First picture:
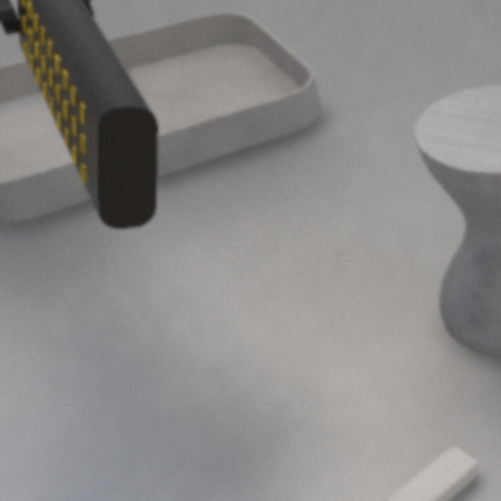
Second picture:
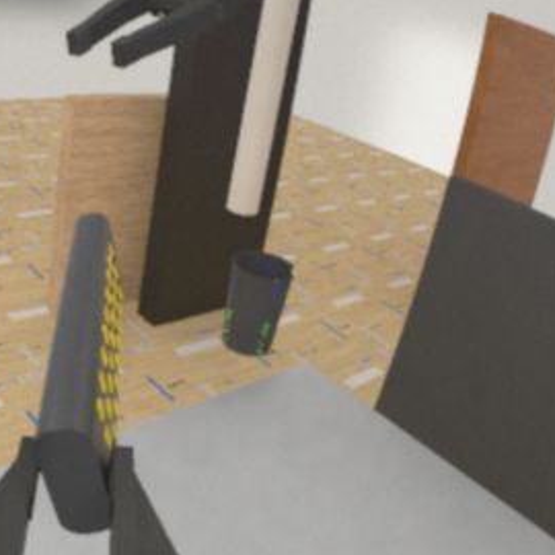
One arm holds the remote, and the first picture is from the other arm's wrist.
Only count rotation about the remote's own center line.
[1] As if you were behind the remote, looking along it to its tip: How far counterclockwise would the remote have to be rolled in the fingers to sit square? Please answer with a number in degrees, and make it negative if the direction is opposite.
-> -17
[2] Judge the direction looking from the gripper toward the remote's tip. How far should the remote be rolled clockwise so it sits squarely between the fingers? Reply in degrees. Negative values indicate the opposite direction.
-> 17
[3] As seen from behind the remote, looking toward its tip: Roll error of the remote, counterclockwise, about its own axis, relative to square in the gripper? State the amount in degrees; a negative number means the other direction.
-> 17
